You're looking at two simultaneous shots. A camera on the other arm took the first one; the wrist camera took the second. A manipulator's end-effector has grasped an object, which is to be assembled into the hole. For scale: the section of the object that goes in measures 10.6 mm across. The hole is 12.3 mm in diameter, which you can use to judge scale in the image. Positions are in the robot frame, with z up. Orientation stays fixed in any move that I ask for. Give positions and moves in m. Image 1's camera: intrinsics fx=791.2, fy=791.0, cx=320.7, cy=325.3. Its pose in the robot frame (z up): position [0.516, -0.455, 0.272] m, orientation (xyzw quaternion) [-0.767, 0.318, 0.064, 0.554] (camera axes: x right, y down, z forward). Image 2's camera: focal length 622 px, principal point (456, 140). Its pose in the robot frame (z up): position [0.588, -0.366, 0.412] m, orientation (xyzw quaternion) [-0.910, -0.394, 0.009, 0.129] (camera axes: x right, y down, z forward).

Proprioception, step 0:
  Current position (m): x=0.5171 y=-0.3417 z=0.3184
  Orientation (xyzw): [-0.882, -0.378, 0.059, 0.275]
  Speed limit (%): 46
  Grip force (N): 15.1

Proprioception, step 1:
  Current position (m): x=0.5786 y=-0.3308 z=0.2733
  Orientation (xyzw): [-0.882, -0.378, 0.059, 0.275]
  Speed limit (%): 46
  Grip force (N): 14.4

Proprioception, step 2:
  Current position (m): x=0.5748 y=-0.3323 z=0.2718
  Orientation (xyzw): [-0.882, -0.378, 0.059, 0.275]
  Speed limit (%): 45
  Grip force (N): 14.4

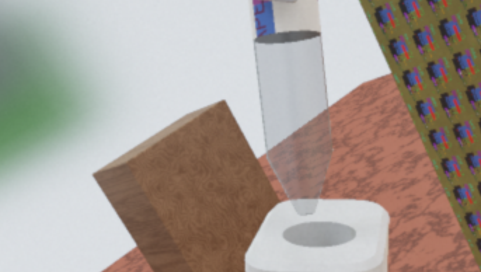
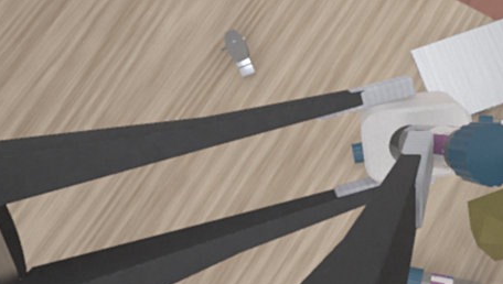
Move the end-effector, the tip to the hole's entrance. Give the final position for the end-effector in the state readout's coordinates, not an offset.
x=0.5756 y=-0.3314 z=0.2676
